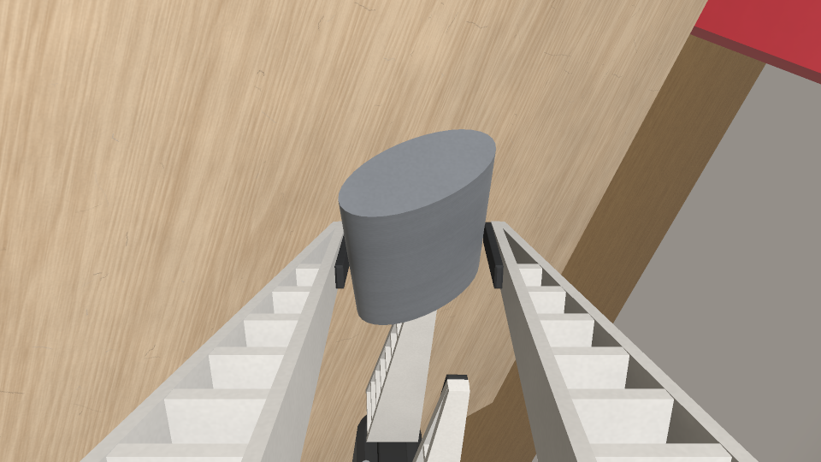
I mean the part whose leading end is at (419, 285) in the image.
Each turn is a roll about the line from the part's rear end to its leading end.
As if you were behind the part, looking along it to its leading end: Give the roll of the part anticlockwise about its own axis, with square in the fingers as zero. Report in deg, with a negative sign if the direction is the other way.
30
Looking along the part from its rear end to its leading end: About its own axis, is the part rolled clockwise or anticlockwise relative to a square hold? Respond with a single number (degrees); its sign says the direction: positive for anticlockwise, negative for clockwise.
30
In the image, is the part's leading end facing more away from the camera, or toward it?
Away
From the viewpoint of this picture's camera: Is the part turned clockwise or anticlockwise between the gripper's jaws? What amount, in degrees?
Anticlockwise, 30 deg
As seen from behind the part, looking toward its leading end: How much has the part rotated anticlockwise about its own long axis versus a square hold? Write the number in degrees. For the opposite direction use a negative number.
30
